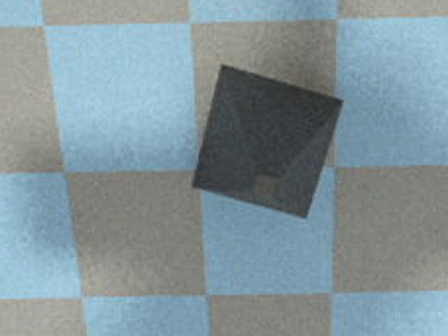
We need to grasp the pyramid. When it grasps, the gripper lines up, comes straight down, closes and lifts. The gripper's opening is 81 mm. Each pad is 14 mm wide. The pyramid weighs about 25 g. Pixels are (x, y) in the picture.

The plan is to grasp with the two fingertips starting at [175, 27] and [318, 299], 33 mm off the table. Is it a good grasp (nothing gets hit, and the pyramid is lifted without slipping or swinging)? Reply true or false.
true
